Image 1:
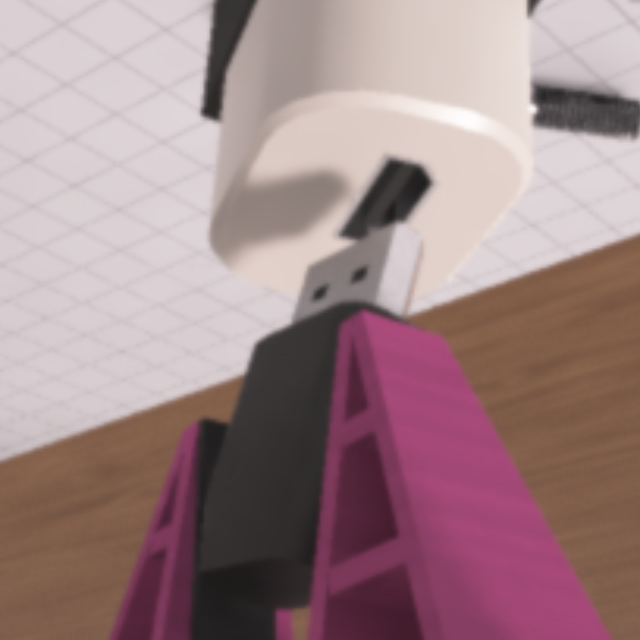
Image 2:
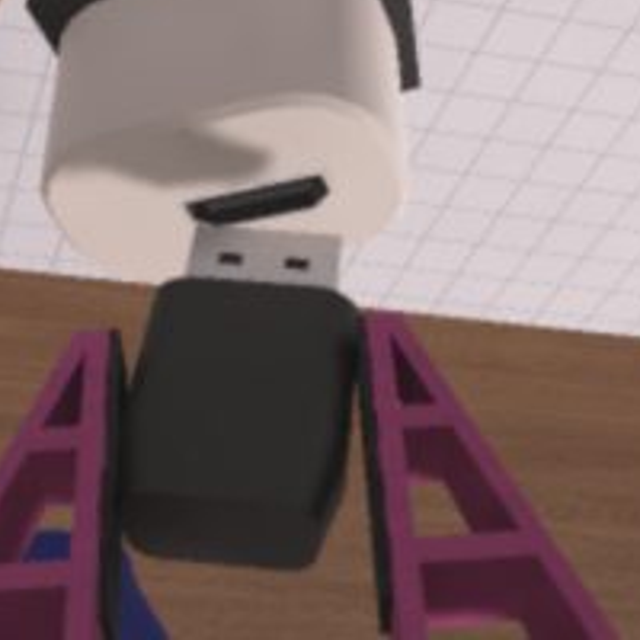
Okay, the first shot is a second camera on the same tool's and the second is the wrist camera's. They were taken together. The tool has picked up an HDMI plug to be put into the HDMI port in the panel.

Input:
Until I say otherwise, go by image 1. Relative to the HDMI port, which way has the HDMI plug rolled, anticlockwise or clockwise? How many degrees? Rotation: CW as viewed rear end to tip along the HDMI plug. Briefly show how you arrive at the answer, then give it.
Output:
Across its tip, its midline runs from [351, 242] to [391, 265]
Matched to the HDMI port, that would run from [348, 245] to [394, 263]
So it's rolled about 17° clockwise
Answer: clockwise, 17°
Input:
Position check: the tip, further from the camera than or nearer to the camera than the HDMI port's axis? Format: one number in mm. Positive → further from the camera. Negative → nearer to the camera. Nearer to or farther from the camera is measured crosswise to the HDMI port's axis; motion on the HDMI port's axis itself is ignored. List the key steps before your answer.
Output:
Image 1: tip at [371, 254], HDMI port at [387, 204]
Image 2: tip at [270, 244], HDMI port at [259, 202]
Let g be the gap along the axis, d the offset away from image 1's camera, and s the offset to the right in image 1
s ≈ -1.3 mm
In image 1 it looks 4.4 mm out along the axis: 0.85 g + 0.53 d = 4.4
In image 2 it looks 1.0 mm across the axis (right is positive): -0.8 d + 0.6 s = 1.0
Solving: g = 6.6 mm, d = -2.2 mm
Answer: -2.2
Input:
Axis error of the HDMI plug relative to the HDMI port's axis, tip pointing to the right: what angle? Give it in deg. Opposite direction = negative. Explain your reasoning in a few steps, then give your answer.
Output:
Tip at [371, 254]
30 mm back along its center line: [279, 582]
If it were straight, that would be at [358, 593]
The difference has a component of 79.8 px to the left
At about 12.92 px/mm, that's 79.8 / 12.92 = 6.2 mm
Its rear end leans asin(6.2 / 30) = 12° that way, so its tip points to the right
Answer: 12
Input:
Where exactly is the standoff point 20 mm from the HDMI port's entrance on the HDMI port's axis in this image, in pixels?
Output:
[381, 405]
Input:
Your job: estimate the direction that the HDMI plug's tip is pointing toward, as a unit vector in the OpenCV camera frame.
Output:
[0.26, -0.83, 0.50]
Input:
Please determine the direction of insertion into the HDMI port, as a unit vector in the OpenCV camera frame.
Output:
[0.06, -0.85, 0.53]
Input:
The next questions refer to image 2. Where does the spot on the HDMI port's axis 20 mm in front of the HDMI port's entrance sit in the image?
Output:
[259, 387]
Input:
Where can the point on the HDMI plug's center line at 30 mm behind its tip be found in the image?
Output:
[220, 529]
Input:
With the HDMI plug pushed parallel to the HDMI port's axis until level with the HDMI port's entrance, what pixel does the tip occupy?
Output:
[269, 188]
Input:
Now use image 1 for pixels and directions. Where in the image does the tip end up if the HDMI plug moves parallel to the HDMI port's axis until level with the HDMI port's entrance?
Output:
[374, 190]
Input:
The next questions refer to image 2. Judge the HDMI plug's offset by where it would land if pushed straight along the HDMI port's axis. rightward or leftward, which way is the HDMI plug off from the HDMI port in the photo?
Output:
rightward
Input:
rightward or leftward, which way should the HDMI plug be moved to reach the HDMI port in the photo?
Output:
leftward
